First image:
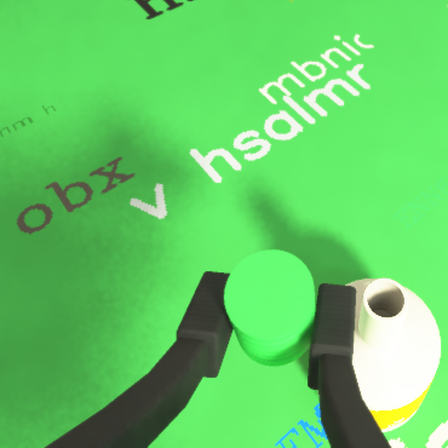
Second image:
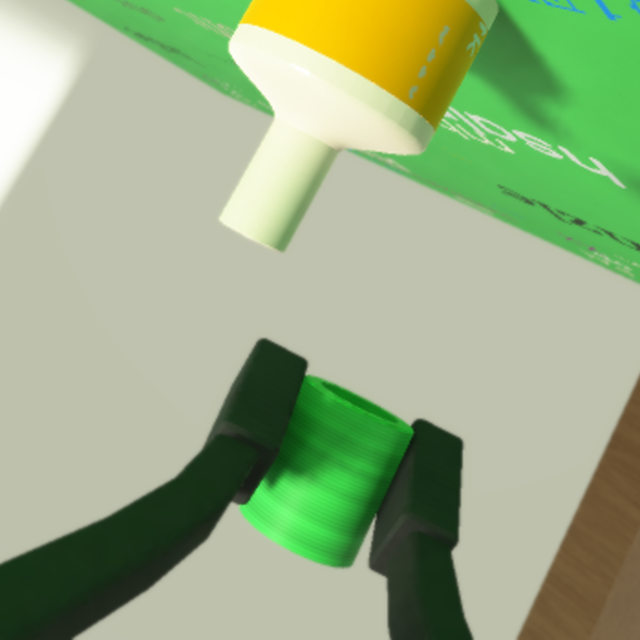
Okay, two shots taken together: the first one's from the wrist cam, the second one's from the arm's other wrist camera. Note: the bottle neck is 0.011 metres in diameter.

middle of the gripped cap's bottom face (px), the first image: (276, 324)
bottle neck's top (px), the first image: (385, 299)
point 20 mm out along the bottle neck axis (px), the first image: (394, 258)
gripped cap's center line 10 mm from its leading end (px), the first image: (272, 307)
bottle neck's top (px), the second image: (251, 236)
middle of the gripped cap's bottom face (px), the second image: (359, 402)
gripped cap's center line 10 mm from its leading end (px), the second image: (325, 472)
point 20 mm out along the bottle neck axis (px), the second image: (184, 357)
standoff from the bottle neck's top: 12 mm
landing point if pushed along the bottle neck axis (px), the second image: (400, 322)
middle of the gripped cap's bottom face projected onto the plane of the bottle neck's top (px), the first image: (278, 345)
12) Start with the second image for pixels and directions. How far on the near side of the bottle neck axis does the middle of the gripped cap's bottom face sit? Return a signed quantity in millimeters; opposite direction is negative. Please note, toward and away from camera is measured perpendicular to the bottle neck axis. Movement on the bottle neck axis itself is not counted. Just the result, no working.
+12
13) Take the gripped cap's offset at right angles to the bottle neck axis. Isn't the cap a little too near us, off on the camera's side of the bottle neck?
Yes
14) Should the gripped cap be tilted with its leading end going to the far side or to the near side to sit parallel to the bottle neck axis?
near side
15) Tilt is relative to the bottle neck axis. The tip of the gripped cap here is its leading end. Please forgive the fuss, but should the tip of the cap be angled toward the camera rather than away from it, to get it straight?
Yes
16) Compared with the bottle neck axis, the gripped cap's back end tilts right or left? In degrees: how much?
right, 1°
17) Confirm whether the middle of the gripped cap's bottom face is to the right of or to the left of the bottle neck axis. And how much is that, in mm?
right, 25 mm
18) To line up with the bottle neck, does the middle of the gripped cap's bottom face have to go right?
no
